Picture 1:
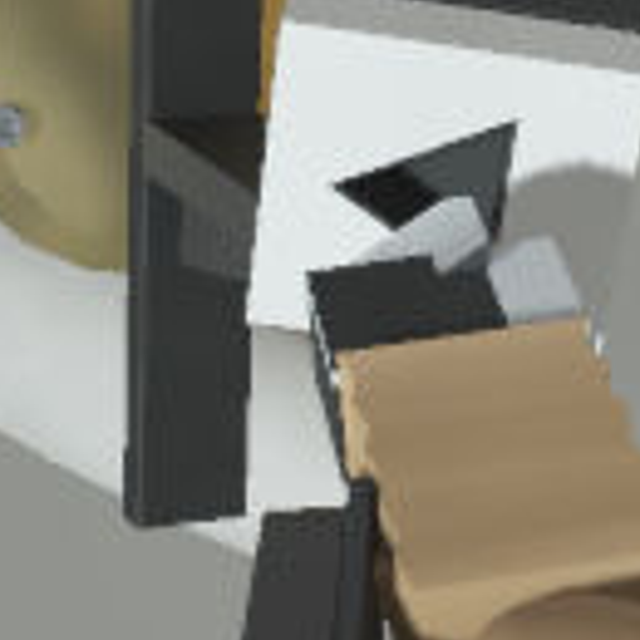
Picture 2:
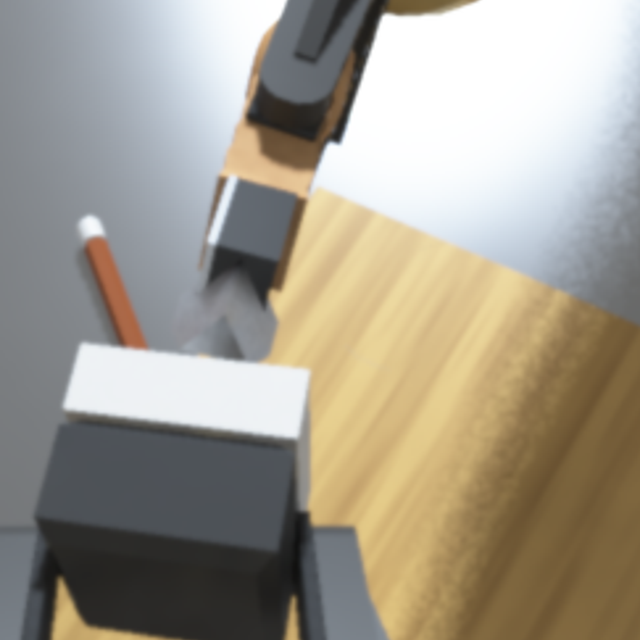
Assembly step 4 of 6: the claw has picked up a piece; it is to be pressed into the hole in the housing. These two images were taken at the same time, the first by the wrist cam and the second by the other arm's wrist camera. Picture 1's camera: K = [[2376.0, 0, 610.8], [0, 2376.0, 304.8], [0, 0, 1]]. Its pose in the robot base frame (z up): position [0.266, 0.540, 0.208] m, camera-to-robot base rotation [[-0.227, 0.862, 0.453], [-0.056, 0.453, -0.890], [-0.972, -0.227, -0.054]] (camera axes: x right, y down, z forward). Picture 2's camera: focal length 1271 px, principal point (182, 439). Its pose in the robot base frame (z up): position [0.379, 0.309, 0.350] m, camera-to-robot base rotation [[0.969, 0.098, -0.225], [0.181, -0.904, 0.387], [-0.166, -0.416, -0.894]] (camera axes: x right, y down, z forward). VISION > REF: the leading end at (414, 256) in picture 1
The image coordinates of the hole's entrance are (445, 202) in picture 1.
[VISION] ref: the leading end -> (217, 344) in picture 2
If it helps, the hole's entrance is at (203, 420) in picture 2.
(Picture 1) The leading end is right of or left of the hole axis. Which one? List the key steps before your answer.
Leading end at (414, 256), hole at (445, 202)
Gap along the axis ≈ 9.9 mm
Pushed straight in, it lands at (419, 199)
Its miss has a component of 25.3 px left
Scale that way ≈ 12.76 px/mm
Offset = 25.3 / 12.76 = 2.0 mm
Answer: Left
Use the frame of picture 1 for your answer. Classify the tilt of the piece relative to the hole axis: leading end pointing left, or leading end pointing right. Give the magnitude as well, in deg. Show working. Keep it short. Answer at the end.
Leading end at (414, 256)
30 mm back along its center line: (494, 483)
If it were straight, that would be at (393, 469)
The difference has a component of 102.9 px right
At about 15.63 px/mm, that's 102.9 / 15.63 = 6.6 mm
Its tail end leans asin(6.6 / 30) = 13° that way, so its leading end points left
Answer: 13° left
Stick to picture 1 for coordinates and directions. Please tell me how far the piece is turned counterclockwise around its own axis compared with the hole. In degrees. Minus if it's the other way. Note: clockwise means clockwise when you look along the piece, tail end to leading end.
11
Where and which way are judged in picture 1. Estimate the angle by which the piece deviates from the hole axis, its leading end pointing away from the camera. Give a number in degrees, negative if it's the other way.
-2
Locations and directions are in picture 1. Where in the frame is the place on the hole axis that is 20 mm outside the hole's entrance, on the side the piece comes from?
(435, 323)
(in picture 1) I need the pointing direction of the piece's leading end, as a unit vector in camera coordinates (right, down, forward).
[-0.24, -0.51, 0.83]
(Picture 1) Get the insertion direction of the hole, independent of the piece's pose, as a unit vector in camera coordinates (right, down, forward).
[-0.03, -0.47, 0.88]
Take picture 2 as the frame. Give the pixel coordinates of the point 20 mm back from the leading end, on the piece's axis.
(249, 241)
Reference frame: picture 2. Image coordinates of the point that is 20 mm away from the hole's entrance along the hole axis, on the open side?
(232, 287)
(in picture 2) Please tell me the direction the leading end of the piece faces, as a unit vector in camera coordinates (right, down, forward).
[-0.23, 0.73, -0.64]
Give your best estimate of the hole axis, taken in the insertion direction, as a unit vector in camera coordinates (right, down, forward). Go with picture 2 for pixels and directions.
[-0.19, 0.86, -0.46]
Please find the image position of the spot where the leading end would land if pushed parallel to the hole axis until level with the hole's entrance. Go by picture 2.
(202, 412)
